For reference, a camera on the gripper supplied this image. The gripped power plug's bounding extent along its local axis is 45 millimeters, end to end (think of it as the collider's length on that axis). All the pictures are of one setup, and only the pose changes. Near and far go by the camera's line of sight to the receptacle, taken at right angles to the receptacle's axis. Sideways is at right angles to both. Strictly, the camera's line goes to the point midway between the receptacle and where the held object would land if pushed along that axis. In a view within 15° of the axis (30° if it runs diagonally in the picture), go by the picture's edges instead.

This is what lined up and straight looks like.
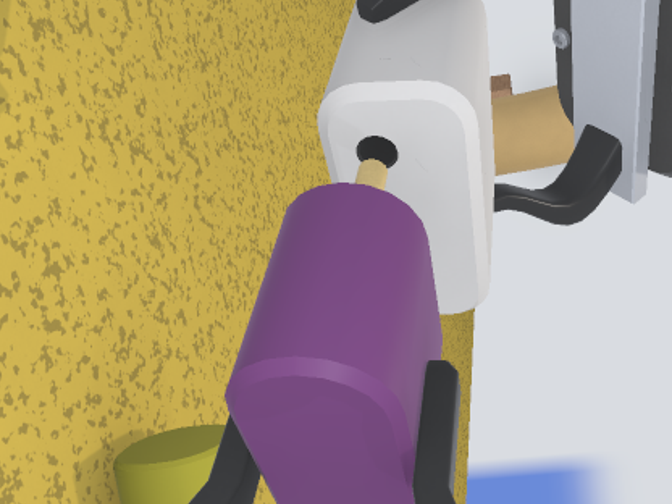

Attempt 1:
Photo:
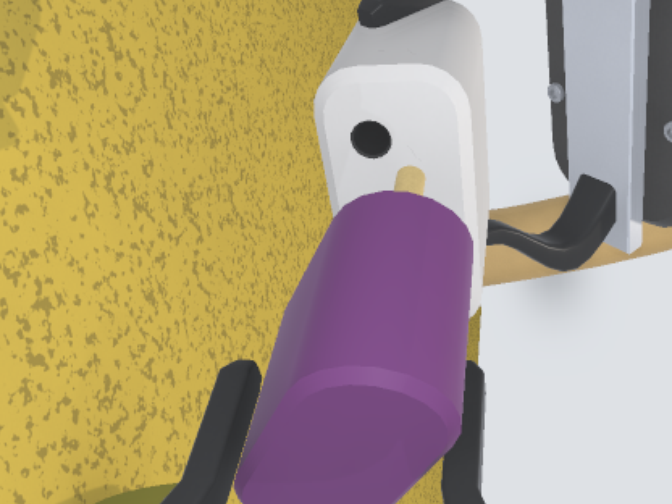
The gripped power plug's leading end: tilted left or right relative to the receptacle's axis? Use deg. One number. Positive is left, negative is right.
4
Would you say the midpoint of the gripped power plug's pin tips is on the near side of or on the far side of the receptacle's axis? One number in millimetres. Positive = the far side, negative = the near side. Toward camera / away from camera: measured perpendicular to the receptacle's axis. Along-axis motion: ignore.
0.7
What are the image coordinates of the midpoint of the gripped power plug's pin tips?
(386, 216)
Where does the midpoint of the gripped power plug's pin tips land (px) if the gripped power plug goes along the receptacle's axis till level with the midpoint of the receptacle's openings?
(391, 201)

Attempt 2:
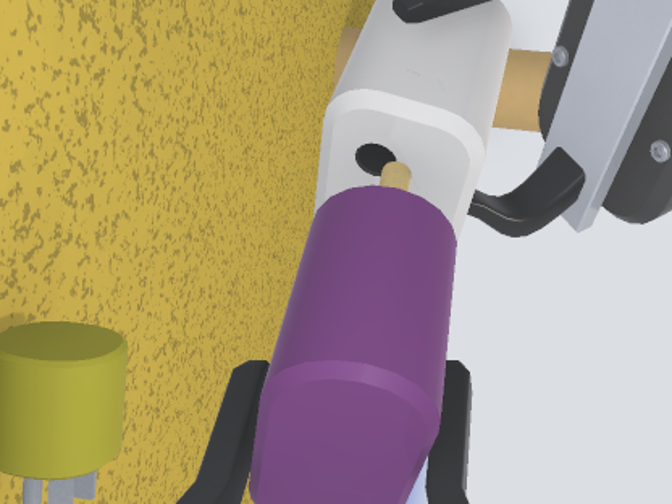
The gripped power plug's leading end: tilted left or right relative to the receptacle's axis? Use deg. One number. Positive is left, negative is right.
5
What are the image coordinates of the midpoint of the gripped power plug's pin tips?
(385, 216)
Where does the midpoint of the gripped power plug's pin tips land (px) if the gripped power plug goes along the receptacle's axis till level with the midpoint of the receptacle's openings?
(387, 209)

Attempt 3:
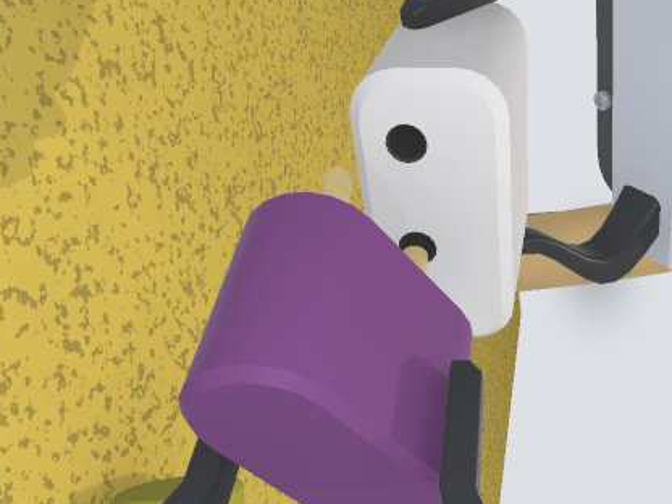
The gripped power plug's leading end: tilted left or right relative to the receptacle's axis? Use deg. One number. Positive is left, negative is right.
8
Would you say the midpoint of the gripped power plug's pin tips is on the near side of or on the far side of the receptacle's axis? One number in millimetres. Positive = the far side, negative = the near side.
3.6
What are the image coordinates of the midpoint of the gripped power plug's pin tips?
(379, 216)
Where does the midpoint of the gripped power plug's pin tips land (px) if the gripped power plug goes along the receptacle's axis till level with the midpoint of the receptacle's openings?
(384, 207)

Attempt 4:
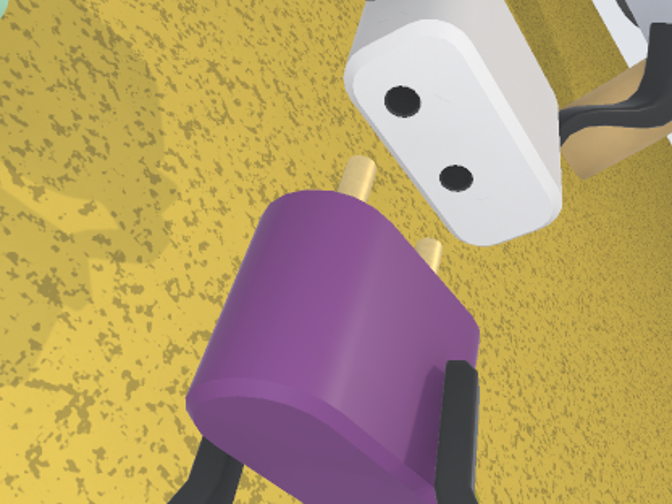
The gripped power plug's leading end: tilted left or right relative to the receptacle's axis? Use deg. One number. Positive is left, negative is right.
-3
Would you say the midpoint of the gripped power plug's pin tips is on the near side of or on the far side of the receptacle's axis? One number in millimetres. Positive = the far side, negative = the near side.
-4.5
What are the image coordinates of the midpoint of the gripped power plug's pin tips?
(398, 206)
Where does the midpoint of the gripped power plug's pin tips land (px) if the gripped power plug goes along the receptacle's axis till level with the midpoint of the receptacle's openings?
(413, 118)

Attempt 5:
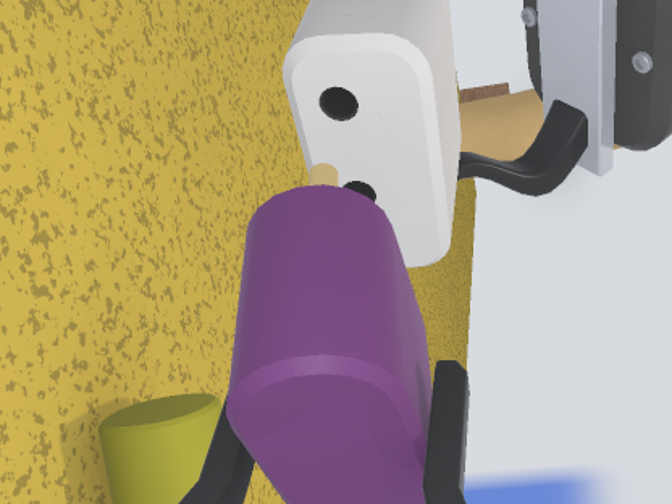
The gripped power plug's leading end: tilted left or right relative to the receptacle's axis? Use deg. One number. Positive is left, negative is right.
10
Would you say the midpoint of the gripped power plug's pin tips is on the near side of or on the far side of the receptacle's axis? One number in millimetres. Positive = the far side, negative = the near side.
1.0
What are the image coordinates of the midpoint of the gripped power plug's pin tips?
(341, 219)
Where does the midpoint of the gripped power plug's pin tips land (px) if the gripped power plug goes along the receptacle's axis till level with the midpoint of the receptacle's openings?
(357, 159)

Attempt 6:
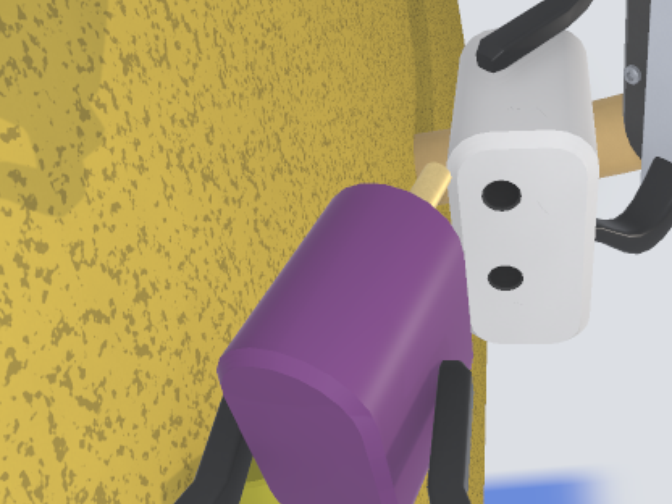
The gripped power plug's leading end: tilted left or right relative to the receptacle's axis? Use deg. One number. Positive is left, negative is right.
-16
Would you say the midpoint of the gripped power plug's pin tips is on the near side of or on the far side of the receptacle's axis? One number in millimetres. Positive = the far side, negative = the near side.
-9.5
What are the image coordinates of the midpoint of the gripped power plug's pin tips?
(443, 220)
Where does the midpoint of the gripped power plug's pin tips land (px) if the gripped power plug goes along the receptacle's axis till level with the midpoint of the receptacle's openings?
(447, 191)

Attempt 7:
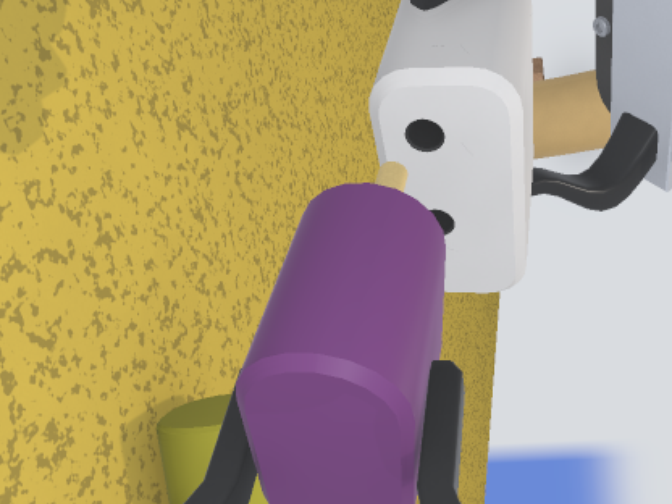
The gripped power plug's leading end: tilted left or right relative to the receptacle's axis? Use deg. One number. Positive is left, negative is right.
-1
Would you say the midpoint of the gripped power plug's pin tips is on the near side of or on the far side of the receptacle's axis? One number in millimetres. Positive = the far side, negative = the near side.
-0.3
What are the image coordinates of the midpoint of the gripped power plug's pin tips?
(395, 219)
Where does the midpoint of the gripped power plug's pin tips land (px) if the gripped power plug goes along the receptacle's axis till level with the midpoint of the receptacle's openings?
(405, 174)
